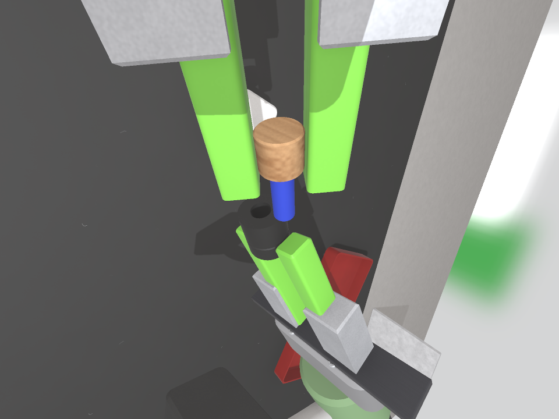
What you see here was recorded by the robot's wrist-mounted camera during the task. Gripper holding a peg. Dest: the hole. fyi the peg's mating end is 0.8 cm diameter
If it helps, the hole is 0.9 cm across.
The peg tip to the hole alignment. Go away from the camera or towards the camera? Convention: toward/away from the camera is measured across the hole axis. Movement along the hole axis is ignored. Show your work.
Tip at (284, 214), hole at (260, 210)
Gap along the axis ≈ 5.1 mm
Pushed straight in, it lands at (285, 223)
Its miss has a component of 18.5 px towards the camera
Scale that way ≈ 1.83 px/mm
Offset = 18.5 / 1.83 = 10.1 mm
Answer: away
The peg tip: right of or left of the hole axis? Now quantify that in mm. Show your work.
Tip at (284, 214), hole at (260, 210)
Gap along the axis ≈ 5.1 mm
Pushed straight in, it lands at (285, 223)
Its miss has a component of 21.5 px right
Scale that way ≈ 2.48 px/mm
Offset = 21.5 / 2.48 = 8.7 mm
Answer: right, 8.7 mm
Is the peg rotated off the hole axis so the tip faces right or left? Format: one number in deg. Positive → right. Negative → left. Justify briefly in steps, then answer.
Tip at (284, 214)
30 mm back along its center line: (279, 148)
If it were straight, that would be at (271, 147)
The difference has a component of 7.7 px right
At about 3.4 px/mm, that's 7.7 / 3.4 = 2.3 mm
Its rear end leans asin(2.3 / 30) = 4° that way, so its tip points left
Answer: -4
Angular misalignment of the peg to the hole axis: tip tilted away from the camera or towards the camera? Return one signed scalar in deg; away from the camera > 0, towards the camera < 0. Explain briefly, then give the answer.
Tip at (284, 214)
30 mm back along its center line: (279, 148)
If it were straight, that would be at (271, 147)
The difference has a component of 2.0 px towards the camera
At about 1.95 px/mm, that's 2.0 / 1.95 = 1.0 mm
Its rear end leans asin(1.0 / 30) = 2° that way, so its tip points away from the camera
Answer: 2
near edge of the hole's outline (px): (262, 217)
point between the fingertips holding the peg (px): (282, 184)
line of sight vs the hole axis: 44 degrees
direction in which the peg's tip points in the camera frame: [0.06, 0.66, 0.75]
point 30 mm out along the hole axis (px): (243, 149)
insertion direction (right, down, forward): [0.14, 0.67, 0.73]
